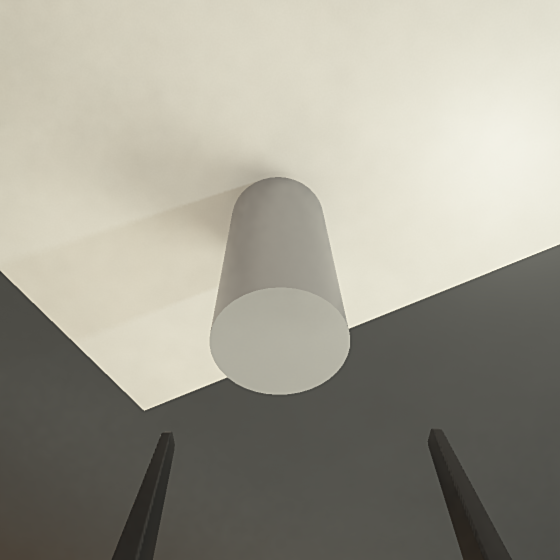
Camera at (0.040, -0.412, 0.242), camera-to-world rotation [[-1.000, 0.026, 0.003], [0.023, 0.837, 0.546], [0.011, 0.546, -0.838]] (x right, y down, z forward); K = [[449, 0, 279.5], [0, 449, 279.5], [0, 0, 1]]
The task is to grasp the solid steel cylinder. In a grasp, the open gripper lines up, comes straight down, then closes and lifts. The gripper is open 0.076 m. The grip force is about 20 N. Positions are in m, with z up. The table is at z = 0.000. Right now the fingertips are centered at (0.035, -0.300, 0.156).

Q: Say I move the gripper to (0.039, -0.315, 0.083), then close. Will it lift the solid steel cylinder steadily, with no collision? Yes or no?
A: No
